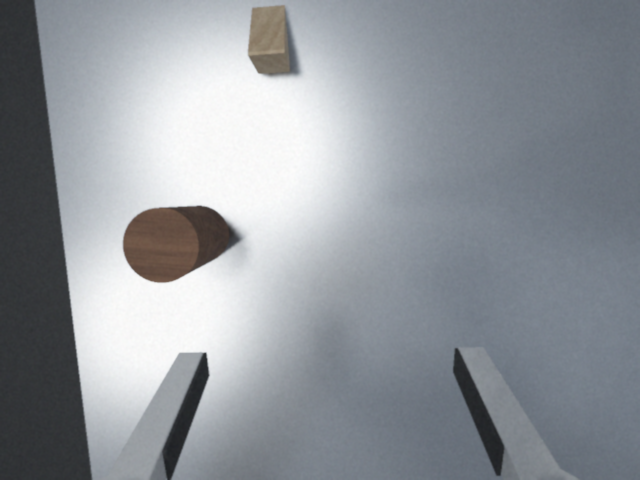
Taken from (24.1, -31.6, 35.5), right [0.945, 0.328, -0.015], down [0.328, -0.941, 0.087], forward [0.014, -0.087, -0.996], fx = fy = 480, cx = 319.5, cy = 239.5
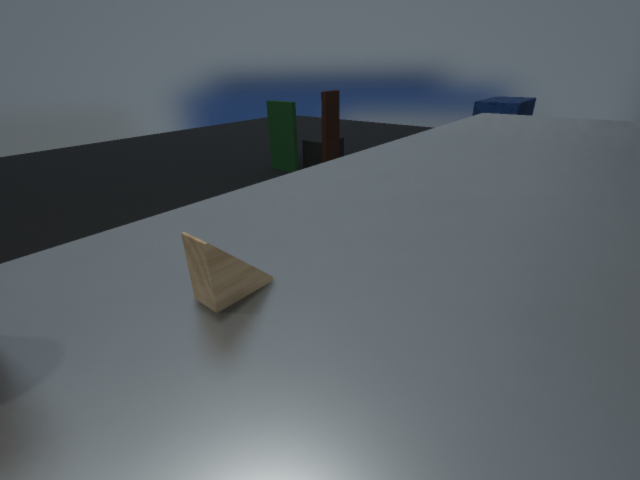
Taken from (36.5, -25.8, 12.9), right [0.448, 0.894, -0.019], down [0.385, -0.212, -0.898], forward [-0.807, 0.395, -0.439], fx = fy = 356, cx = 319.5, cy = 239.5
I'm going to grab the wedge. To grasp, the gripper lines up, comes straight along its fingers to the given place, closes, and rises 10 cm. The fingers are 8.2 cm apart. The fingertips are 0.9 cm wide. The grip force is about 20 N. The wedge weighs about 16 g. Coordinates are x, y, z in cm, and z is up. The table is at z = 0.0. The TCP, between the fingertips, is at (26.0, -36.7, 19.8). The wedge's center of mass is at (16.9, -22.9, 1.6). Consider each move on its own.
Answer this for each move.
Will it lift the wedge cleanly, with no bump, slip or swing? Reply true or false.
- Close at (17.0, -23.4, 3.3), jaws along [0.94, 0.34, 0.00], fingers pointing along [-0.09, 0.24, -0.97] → true
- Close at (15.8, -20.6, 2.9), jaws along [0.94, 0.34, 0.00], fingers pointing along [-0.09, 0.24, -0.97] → false
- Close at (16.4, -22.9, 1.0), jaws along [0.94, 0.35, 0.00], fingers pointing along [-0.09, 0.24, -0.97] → true
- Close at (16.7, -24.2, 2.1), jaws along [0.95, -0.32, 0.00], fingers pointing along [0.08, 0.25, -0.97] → false
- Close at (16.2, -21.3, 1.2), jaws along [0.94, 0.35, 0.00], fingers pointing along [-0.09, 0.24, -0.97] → true
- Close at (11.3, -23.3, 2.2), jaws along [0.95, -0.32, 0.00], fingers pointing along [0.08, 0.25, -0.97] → false
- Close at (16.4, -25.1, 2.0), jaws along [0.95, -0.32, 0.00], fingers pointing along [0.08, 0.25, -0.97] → false
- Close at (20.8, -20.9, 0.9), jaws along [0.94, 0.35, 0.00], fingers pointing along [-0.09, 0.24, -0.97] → false
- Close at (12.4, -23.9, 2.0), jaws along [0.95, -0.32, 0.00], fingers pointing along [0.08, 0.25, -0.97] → false
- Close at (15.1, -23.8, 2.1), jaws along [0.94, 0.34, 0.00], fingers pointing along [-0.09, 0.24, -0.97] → true
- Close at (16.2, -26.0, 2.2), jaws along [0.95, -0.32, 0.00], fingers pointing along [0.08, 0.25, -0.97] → false
